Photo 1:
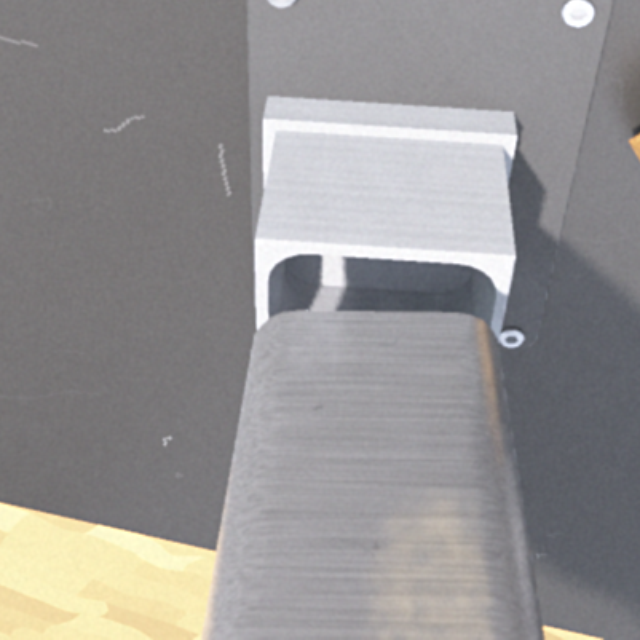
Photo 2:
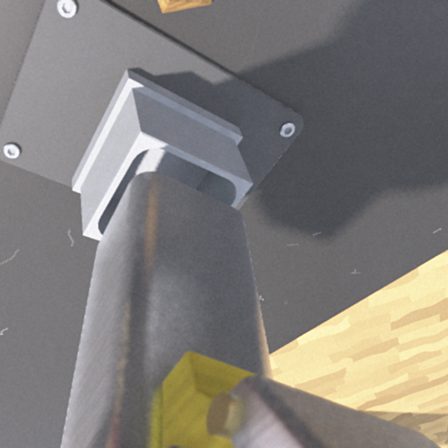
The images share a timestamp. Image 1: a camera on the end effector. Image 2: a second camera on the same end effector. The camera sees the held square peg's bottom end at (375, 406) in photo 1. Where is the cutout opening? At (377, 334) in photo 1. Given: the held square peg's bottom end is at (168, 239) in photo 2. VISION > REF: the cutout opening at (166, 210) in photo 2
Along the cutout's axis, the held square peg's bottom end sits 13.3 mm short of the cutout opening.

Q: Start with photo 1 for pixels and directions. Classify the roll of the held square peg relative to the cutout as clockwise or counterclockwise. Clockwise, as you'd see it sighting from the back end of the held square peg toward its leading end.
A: Counterclockwise

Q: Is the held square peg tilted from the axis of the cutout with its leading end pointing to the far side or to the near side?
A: Far side

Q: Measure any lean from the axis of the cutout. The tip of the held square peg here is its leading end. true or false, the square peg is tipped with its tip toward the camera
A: false

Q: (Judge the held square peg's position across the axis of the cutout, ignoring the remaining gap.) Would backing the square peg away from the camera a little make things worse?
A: No

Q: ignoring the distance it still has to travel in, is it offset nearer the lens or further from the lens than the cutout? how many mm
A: nearer the lens, 1.5 mm
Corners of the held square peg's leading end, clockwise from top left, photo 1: (250, 310), (501, 313), (488, 494), (260, 491)
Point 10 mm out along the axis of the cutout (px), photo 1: (375, 392)
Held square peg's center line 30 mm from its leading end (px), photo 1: (373, 615)
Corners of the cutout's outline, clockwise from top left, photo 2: (143, 140), (245, 187), (184, 265), (90, 233)
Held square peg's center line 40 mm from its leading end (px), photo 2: (168, 345)
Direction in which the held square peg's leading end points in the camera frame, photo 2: [0.00, -0.69, 0.72]
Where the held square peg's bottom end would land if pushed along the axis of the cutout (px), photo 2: (162, 209)
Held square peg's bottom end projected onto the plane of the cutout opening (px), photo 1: (378, 328)

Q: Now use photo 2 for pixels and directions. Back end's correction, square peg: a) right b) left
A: a
